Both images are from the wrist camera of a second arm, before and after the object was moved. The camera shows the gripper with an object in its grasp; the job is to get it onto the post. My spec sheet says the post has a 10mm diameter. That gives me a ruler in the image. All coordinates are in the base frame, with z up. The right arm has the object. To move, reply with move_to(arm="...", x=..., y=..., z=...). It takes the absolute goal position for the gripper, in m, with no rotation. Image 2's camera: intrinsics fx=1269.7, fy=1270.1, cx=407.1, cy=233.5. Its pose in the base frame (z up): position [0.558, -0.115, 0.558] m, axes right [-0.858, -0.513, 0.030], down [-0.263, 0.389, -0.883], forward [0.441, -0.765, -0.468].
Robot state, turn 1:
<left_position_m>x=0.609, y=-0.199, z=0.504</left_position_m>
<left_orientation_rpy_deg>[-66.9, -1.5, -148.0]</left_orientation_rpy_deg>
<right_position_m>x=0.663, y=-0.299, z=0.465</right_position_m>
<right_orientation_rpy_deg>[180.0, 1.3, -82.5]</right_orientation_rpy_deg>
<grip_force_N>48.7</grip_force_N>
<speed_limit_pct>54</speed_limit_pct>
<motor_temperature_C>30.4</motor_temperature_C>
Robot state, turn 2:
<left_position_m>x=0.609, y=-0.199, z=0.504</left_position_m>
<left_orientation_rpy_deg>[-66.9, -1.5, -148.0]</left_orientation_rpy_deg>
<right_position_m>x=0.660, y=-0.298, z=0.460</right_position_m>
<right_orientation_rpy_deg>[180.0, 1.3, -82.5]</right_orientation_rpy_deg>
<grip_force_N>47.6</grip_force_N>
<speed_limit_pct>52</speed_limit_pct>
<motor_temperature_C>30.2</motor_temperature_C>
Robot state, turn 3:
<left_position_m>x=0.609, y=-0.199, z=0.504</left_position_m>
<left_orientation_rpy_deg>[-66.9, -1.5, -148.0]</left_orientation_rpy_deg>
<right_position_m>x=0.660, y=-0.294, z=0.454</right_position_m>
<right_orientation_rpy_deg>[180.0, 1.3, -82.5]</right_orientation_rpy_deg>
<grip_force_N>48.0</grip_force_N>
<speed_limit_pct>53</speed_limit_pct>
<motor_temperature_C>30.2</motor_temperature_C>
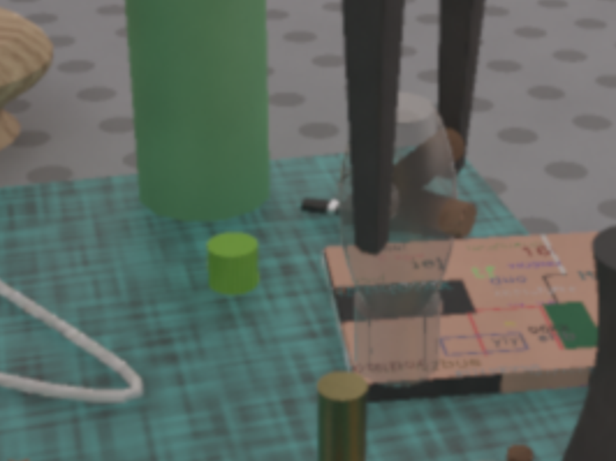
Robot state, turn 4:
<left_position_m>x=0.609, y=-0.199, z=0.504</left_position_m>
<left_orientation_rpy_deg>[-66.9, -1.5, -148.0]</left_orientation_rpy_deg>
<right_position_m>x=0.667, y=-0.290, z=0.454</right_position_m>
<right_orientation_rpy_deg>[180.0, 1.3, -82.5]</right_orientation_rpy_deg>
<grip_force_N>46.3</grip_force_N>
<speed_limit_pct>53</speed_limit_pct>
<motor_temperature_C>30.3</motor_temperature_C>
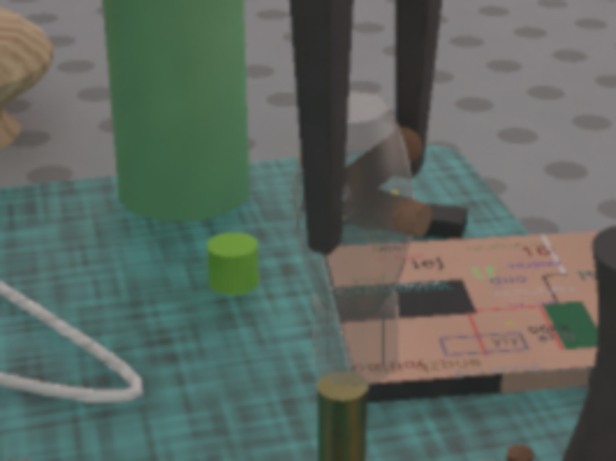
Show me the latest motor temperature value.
30.3 C

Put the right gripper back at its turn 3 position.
move_to(arm="right", x=0.660, y=-0.294, z=0.454)

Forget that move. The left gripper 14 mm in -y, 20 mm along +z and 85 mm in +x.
move_to(arm="left", x=0.694, y=-0.213, z=0.524)

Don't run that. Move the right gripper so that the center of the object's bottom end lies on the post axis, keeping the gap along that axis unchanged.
move_to(arm="right", x=0.671, y=-0.291, z=0.454)
